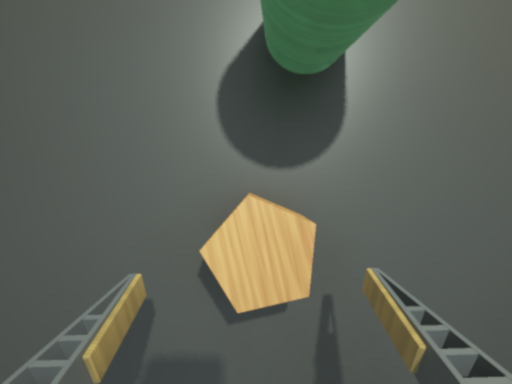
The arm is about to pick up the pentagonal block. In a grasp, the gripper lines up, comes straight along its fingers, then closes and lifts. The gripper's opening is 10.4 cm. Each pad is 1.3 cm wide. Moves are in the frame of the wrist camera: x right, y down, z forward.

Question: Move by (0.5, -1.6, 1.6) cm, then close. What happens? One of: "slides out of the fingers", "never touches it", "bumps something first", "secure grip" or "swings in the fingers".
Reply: secure grip

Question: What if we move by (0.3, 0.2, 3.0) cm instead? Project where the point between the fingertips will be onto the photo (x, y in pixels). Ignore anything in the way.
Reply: (259, 266)

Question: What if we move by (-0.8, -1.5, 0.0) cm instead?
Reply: (238, 250)

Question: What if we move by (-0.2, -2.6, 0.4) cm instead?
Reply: (250, 226)

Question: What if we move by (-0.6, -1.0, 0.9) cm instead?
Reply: (243, 255)

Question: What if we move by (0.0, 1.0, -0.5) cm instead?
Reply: (254, 308)

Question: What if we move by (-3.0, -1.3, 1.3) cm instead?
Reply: (197, 248)
